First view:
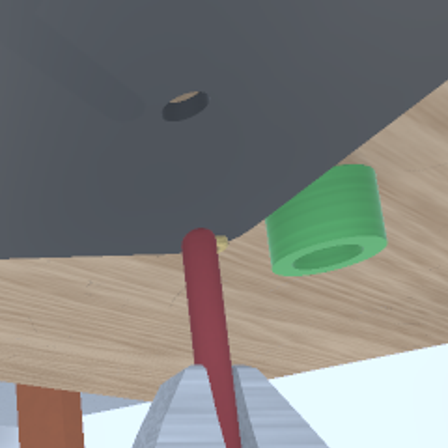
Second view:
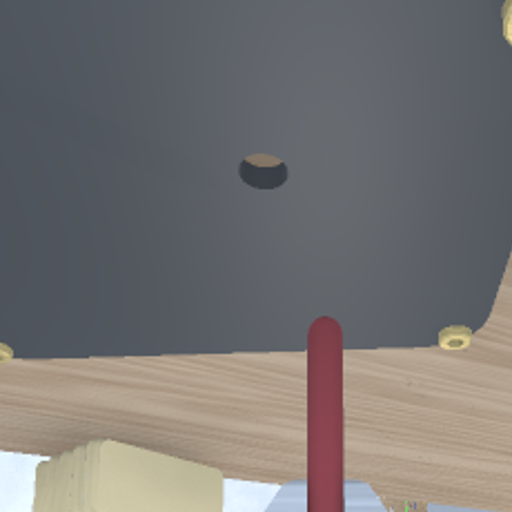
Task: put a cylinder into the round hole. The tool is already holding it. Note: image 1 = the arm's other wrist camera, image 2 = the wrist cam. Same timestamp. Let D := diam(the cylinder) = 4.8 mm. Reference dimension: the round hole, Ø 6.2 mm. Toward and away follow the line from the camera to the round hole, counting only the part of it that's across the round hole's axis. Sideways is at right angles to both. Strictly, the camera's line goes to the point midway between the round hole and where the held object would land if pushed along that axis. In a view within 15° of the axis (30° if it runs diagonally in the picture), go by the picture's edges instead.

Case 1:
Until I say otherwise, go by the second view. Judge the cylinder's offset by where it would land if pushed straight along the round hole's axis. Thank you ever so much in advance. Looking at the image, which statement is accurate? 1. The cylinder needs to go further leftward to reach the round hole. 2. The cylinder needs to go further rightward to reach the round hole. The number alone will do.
1
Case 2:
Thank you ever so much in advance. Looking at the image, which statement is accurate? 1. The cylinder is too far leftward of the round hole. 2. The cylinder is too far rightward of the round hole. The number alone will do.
2
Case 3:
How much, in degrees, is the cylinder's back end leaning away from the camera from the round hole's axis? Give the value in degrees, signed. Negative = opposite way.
0
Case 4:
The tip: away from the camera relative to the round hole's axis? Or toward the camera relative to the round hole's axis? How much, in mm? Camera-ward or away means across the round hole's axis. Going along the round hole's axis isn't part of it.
11 mm away
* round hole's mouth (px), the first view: [184, 107]
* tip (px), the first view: [197, 229]
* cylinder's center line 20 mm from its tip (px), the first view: [210, 347]
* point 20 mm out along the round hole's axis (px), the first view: [199, 232]
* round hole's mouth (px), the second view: [263, 172]
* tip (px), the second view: [325, 318]
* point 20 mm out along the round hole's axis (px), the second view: [261, 322]
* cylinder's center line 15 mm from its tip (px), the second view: [325, 422]
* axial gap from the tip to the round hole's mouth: 13 mm
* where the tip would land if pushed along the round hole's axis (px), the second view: [324, 230]
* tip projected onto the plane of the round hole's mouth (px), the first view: [188, 155]
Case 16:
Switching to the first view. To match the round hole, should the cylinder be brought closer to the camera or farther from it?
Closer
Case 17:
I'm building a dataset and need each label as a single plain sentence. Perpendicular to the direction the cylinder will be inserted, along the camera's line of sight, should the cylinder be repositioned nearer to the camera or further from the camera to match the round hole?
It should be repositioned nearer to the camera.
